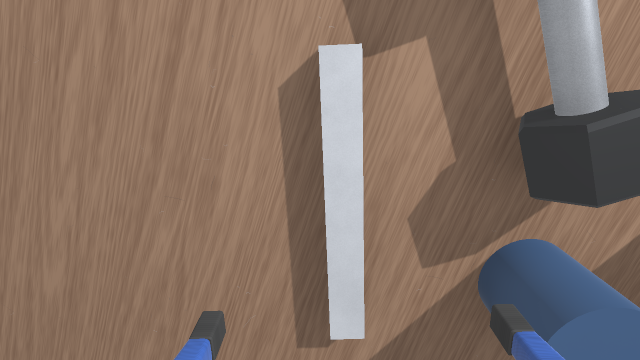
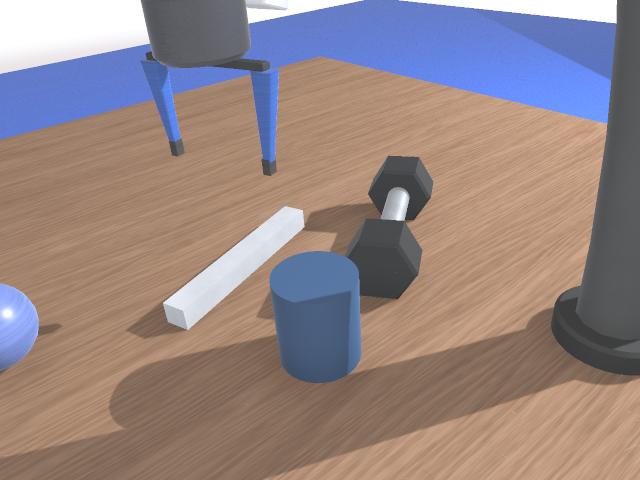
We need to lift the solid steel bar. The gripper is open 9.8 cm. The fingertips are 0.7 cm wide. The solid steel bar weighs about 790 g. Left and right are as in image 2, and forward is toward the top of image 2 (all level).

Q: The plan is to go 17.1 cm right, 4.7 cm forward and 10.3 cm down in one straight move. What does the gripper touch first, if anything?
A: Nothing
